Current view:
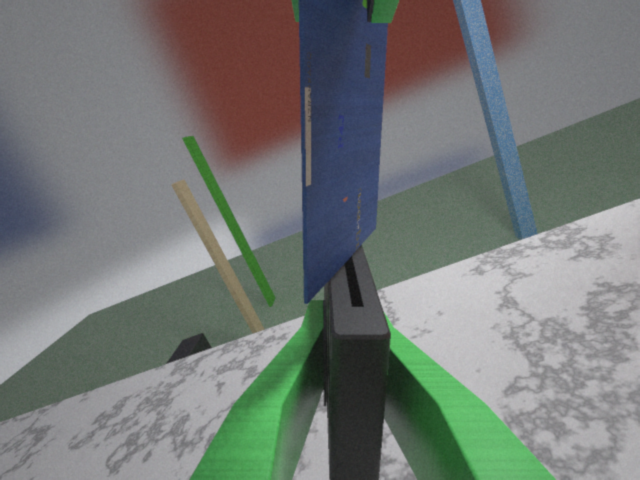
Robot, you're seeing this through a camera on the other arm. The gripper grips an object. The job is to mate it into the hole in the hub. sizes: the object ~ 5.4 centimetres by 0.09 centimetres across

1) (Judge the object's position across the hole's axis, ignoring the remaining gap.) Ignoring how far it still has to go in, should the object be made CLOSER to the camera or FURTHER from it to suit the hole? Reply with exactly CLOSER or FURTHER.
FURTHER

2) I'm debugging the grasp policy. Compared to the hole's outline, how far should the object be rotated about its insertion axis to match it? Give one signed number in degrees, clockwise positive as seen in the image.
-24°
